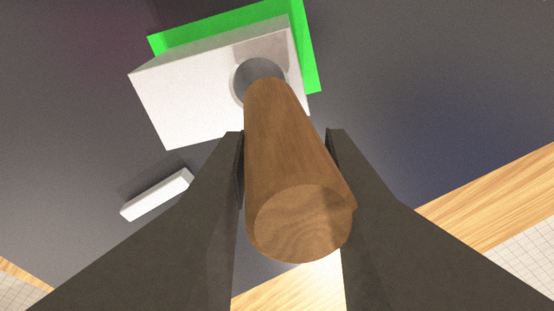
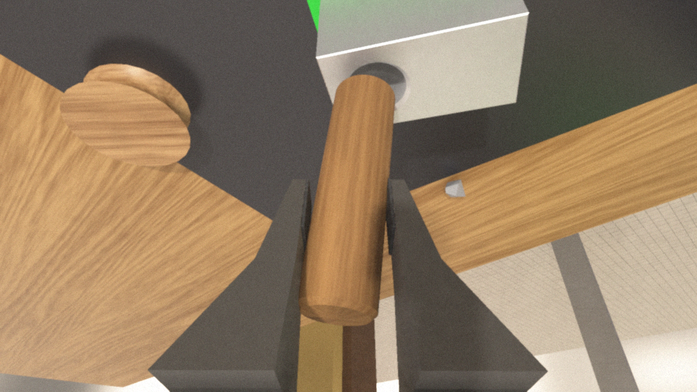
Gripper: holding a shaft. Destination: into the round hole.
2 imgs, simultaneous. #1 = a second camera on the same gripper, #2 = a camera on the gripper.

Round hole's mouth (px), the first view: x=259, y=85
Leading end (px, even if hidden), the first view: x=269, y=102
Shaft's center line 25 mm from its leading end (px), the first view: x=274, y=118
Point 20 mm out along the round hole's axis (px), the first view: x=256, y=98
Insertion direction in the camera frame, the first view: [0.02, -0.50, 0.87]
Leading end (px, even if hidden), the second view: x=365, y=95
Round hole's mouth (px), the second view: x=376, y=90
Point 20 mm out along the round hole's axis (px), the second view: x=378, y=120
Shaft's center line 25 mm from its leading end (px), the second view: x=359, y=137
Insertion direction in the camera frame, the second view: [0.00, -0.82, 0.57]
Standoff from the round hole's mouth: 10.3 mm
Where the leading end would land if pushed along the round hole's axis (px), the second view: x=364, y=80
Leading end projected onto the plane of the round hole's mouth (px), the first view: x=270, y=95

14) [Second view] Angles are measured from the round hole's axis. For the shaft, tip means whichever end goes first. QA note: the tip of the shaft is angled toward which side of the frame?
Right

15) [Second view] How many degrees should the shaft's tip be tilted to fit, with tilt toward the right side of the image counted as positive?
-7°

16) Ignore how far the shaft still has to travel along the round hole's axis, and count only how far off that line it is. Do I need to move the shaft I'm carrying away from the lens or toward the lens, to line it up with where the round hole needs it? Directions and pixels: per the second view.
I need to move it away from the lens.

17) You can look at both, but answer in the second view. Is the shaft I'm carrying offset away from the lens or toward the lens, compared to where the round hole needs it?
It's offset toward the lens.

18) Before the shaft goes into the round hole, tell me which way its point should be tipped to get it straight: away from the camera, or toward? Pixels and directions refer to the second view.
Away

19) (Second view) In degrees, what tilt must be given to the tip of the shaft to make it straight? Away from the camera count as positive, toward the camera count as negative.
+3°

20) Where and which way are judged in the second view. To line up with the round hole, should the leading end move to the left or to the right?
Right

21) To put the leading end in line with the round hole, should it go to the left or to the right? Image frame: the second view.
Right

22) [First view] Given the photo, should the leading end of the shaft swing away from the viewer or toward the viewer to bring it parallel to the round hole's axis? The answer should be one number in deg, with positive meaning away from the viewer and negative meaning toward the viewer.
-5

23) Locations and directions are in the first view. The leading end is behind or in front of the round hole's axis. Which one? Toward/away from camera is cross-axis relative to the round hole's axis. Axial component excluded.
Behind

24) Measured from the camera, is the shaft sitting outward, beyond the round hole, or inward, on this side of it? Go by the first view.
Outward
